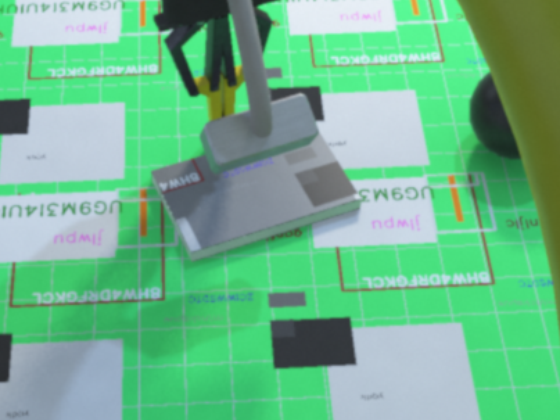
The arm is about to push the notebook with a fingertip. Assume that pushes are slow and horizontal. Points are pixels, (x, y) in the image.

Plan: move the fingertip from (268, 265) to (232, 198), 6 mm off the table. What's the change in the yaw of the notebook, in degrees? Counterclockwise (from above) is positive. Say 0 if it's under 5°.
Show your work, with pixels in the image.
In the image, it goes mostly up.
The center of mass is at (255, 189).
The push's line passes left of the center of mass.
Pushing up, left of the center of mass, turns it clockwise.
Answer: -18
